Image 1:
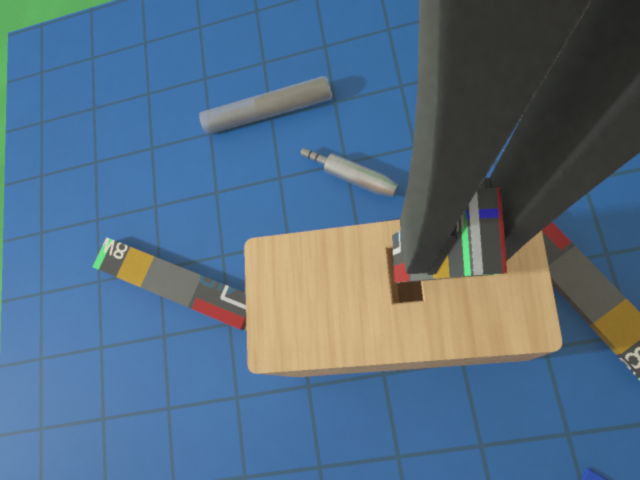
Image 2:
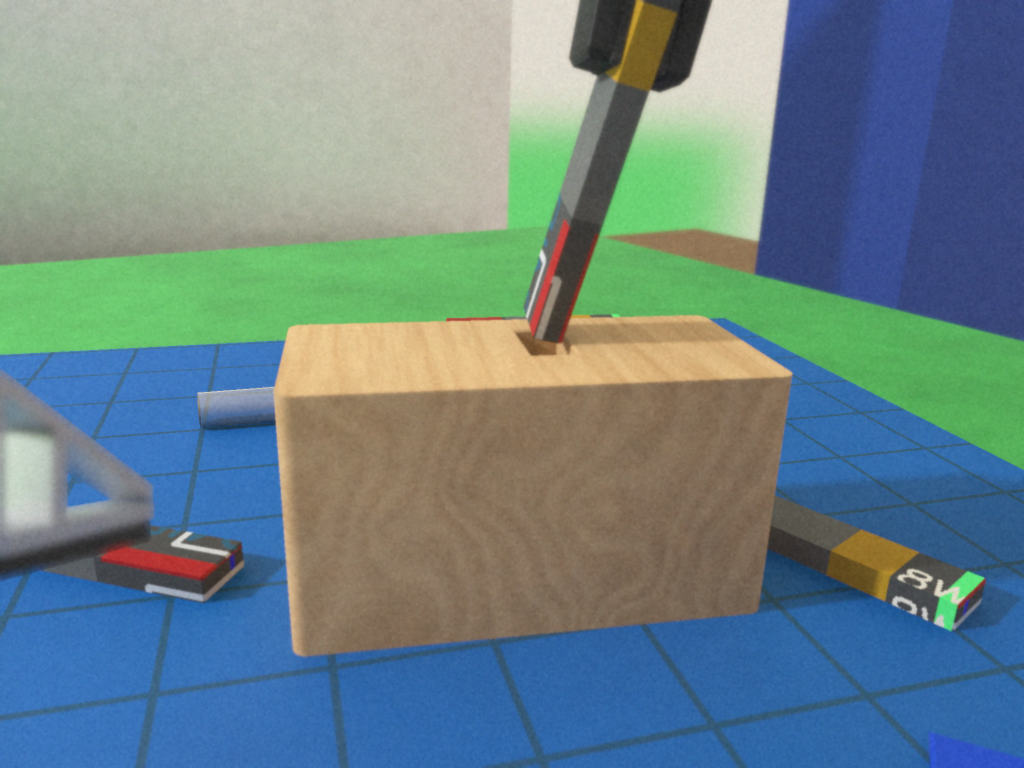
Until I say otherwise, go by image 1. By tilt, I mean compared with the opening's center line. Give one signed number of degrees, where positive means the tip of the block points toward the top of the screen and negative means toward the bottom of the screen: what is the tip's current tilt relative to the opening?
10

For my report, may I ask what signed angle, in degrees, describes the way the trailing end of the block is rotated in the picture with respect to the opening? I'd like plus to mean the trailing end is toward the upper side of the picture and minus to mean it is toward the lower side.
-10°

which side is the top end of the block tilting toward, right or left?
right

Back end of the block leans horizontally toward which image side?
Right

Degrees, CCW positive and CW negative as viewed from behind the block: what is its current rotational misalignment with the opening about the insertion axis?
-2°

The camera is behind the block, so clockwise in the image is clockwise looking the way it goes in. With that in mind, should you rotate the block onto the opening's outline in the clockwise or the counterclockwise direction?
Rotate it in the counterclockwise direction.

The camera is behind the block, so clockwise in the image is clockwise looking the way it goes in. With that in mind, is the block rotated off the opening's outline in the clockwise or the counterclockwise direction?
It's rotated off in the clockwise direction.

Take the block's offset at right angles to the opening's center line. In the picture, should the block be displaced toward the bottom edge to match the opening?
Yes

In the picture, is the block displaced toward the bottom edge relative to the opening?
No
